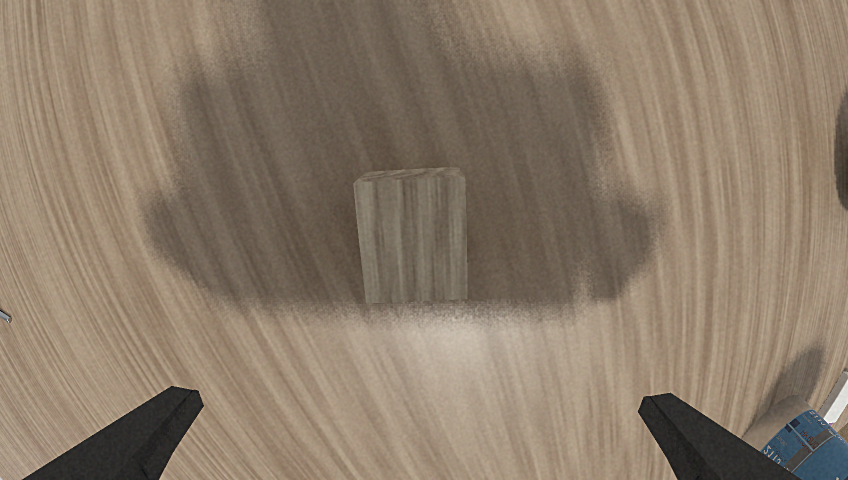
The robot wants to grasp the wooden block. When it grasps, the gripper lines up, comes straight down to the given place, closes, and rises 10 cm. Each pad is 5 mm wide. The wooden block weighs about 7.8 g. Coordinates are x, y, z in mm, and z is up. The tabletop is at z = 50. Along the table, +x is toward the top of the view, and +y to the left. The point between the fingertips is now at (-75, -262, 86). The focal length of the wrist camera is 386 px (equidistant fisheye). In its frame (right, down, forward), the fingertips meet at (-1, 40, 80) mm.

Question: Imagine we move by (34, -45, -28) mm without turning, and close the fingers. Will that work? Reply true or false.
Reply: false

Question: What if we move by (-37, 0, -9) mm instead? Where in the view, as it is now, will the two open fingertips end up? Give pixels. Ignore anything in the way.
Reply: (249, 465) and (593, 469)

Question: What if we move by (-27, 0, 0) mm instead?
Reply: (230, 465) and (611, 470)
